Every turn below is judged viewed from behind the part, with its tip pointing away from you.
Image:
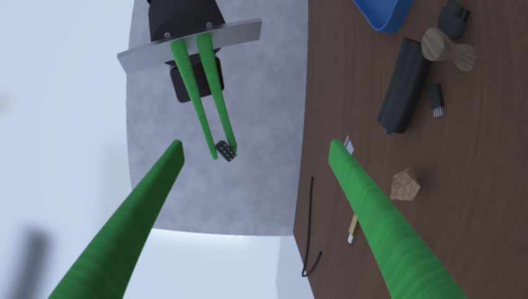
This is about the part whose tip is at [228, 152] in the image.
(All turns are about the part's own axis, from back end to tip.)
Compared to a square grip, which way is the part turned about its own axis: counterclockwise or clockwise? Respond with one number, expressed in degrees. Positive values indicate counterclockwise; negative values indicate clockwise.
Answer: -23.9
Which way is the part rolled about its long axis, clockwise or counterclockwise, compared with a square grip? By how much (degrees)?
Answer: clockwise, 23.9°
